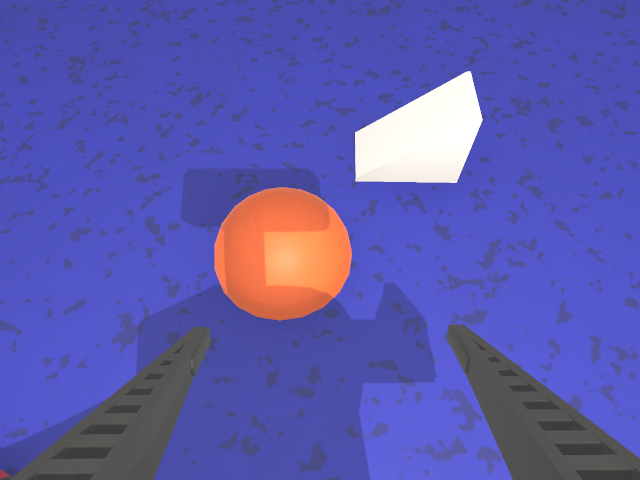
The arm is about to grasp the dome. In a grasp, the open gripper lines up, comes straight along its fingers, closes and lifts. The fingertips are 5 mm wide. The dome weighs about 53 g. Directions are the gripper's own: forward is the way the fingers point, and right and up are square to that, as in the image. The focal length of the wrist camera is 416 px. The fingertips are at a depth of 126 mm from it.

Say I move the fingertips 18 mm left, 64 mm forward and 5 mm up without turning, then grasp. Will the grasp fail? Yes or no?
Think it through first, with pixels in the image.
Open fingertips: [204, 249] and [365, 247]
Their height above the table: 27 mm
Way in: clear.
The fingers overlap it by 7 mm from their tips.
They meet a corner or a slope.
That's too steep for friction to hold.
Answer: Yes

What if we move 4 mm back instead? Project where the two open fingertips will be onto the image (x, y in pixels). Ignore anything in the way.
[206, 342] and [451, 339]

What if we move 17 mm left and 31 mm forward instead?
[184, 291] and [377, 289]

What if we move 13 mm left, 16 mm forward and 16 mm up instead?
[179, 267] and [398, 265]

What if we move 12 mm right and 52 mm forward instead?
[269, 268] and [440, 266]
